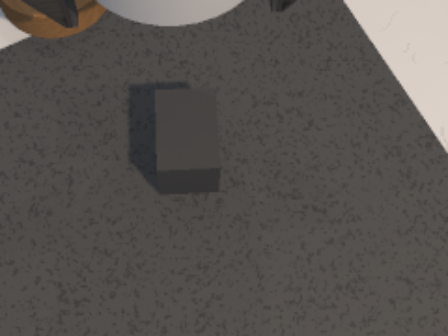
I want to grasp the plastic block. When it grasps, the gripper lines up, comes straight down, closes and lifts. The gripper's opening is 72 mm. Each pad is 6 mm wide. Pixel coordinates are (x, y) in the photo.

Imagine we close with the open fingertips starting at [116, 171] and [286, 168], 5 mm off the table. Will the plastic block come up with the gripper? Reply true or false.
true
